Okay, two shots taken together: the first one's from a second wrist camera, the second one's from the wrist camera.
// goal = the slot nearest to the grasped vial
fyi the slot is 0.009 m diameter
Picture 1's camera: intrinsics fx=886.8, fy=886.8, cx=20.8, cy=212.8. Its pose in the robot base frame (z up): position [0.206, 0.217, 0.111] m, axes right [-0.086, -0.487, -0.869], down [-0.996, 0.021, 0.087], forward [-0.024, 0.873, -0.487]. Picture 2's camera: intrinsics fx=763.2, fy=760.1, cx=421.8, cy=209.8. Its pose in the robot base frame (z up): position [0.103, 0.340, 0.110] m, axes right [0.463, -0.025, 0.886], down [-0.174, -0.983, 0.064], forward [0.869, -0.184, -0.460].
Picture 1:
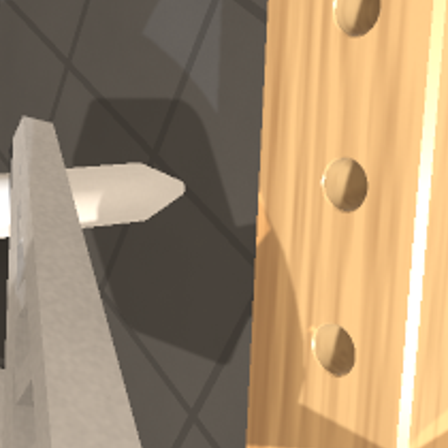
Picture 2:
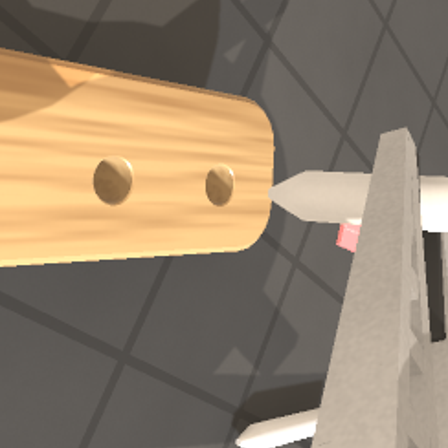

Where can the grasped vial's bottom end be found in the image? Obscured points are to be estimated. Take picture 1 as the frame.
[180, 187]

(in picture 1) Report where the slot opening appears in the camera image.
[344, 184]

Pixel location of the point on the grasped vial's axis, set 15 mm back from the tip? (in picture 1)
[95, 196]

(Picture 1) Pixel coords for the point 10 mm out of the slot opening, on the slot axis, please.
[301, 189]

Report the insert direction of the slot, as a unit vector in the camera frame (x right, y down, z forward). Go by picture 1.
[0.87, -0.09, 0.49]

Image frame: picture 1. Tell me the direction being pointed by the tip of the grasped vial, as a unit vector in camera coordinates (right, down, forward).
[0.87, -0.09, 0.48]

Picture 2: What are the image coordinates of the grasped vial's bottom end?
[271, 193]

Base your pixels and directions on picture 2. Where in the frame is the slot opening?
[114, 180]

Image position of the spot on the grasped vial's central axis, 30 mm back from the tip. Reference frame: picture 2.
[427, 203]

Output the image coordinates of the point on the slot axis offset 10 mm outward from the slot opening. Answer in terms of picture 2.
[152, 182]

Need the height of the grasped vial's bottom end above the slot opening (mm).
35.8 mm

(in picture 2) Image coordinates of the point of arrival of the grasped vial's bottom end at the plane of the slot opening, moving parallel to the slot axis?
[123, 183]

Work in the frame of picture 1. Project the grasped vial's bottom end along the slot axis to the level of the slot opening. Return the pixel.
[347, 172]

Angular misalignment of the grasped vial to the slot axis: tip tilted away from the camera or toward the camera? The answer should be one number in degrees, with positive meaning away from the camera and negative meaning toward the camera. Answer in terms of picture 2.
0

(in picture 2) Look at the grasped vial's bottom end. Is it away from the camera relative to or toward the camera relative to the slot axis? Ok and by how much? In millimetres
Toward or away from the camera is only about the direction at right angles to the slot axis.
Away, 2.2 mm

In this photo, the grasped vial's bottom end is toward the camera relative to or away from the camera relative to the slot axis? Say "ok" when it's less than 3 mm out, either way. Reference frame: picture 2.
ok
